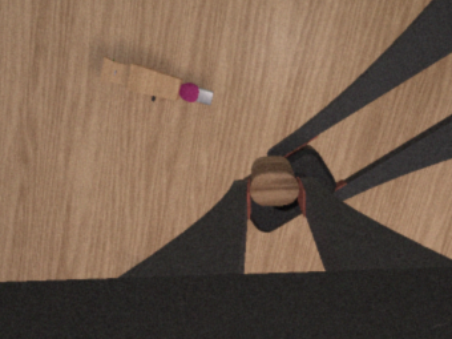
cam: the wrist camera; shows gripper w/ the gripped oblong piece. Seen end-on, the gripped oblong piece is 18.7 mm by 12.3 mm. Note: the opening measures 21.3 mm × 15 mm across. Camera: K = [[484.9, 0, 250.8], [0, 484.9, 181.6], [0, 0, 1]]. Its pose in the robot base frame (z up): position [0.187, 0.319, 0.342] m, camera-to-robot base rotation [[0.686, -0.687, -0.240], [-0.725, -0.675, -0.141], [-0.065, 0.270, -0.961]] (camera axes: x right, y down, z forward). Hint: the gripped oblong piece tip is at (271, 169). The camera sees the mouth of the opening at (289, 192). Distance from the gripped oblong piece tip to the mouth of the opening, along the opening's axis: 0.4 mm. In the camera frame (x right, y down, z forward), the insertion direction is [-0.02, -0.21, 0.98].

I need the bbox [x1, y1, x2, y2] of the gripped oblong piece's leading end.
[251, 155, 290, 182]
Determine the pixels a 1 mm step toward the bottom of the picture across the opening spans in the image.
2.0
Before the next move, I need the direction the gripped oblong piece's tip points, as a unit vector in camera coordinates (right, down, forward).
[0.01, -0.20, 0.98]
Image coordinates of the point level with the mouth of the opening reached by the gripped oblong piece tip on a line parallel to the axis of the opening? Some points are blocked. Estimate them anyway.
(271, 169)
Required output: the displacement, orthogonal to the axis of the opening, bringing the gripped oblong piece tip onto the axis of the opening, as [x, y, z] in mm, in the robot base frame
[-1.9, -14.3, -0.1]
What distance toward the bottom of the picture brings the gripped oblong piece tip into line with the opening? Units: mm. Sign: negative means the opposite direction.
+11
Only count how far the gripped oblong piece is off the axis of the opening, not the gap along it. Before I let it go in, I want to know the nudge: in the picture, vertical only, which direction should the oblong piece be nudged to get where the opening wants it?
Down
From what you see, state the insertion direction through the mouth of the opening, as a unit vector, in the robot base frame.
[-0.10, 0.02, -0.99]
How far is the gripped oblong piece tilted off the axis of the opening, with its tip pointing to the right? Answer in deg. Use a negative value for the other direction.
+2
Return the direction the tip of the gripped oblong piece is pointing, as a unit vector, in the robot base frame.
[-0.09, -0.01, -1.00]
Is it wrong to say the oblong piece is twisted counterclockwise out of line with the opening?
Yes
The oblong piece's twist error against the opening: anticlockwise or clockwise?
The twist error is clockwise.
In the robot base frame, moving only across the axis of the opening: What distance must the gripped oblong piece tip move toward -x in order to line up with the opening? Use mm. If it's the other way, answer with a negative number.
+2
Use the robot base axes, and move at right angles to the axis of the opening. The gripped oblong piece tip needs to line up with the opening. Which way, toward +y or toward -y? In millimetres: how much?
14 mm -y
